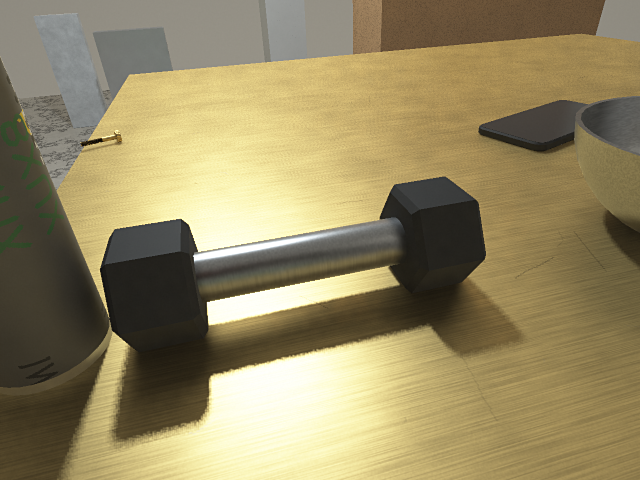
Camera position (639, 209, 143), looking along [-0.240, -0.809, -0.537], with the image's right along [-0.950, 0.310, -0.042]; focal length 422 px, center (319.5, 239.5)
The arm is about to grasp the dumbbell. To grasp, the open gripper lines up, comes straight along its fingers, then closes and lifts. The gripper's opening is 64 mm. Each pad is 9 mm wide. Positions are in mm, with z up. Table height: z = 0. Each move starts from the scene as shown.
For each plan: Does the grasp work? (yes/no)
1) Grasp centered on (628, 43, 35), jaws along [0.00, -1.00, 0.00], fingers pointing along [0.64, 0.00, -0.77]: no
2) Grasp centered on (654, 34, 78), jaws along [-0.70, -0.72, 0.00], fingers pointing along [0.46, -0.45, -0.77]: no
